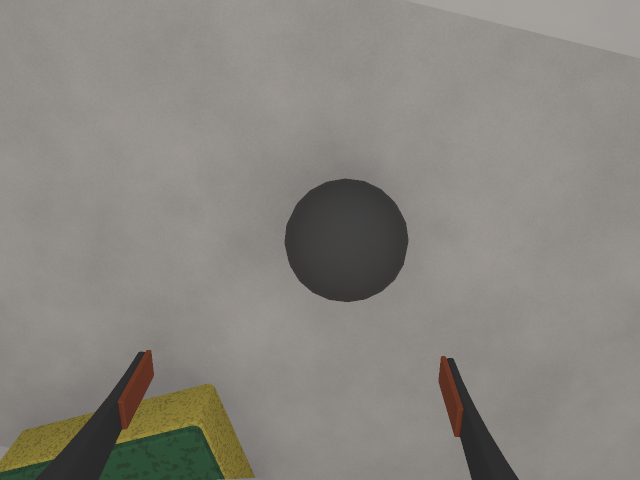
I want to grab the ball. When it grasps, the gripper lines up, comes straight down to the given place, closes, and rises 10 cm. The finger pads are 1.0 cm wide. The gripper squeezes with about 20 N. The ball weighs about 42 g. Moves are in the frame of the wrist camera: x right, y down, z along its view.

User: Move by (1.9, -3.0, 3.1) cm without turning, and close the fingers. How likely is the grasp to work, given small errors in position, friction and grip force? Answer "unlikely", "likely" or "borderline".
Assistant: unlikely

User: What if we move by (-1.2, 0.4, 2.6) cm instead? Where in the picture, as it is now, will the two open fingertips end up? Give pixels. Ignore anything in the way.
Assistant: (142, 358) and (392, 363)

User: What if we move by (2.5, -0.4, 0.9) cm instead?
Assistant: (233, 345) and (506, 351)

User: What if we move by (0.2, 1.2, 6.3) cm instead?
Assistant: (200, 358) and (413, 363)
